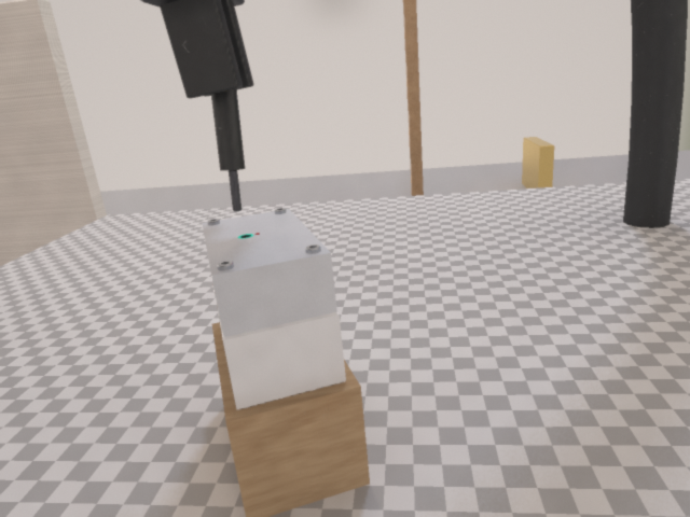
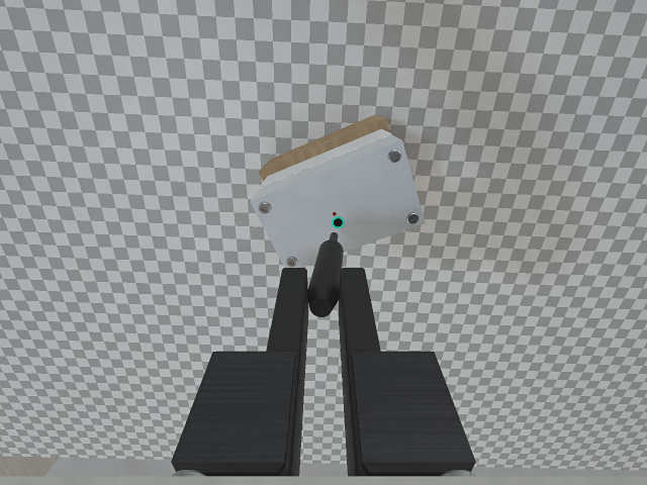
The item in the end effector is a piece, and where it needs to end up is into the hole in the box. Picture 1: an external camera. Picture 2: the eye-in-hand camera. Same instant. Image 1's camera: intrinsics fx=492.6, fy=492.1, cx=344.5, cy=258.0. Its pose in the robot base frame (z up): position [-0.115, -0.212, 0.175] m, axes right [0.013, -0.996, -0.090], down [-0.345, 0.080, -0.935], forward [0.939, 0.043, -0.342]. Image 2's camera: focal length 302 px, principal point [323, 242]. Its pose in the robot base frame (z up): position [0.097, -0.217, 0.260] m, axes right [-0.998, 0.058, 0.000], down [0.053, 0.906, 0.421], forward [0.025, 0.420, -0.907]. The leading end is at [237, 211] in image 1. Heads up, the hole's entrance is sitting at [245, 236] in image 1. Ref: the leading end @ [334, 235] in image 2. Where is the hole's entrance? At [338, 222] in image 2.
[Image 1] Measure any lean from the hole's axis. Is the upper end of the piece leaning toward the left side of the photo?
No

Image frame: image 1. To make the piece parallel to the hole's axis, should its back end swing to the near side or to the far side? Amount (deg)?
5° to the near side

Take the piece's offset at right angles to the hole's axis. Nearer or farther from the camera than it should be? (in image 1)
farther

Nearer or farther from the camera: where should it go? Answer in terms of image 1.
nearer
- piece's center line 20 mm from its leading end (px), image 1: [232, 164]
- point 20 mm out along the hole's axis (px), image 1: [238, 191]
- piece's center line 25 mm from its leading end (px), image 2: [329, 258]
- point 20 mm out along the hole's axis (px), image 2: [339, 238]
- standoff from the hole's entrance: 11.0 mm
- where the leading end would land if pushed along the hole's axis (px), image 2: [333, 227]
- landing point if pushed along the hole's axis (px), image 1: [241, 235]

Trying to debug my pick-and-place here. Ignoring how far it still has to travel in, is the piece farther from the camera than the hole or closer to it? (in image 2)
Farther

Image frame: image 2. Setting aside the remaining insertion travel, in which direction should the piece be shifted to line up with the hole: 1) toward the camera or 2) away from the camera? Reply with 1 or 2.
1
